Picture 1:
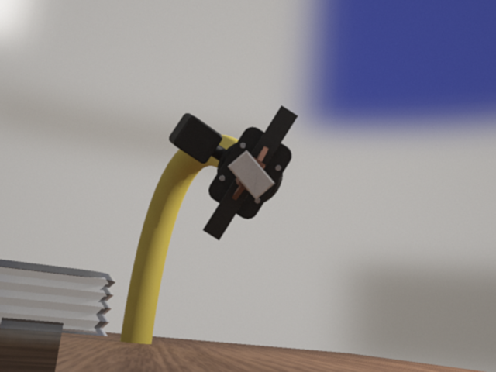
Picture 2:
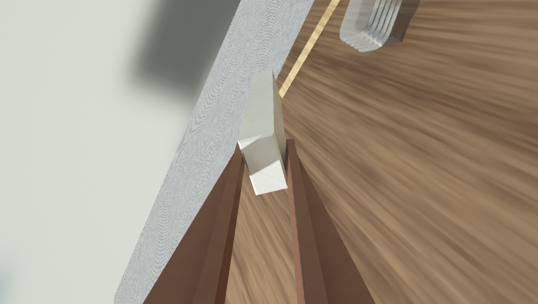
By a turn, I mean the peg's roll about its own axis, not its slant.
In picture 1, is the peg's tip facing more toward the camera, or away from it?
Toward
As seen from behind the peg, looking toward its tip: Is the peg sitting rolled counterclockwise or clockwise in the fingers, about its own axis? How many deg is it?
Counterclockwise, 17.2 degrees
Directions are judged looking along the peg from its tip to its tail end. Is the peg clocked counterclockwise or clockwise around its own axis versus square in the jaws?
Clockwise
